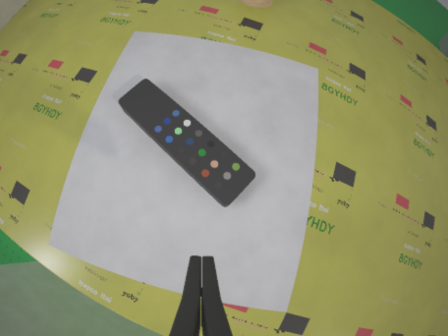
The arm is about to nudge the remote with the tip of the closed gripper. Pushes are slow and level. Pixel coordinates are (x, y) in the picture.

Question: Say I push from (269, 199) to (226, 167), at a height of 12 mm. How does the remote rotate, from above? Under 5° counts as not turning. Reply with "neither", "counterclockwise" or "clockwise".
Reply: neither

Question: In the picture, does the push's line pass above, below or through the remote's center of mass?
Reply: Through it

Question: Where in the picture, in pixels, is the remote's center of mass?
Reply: (181, 137)

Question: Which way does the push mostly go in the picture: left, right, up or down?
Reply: left
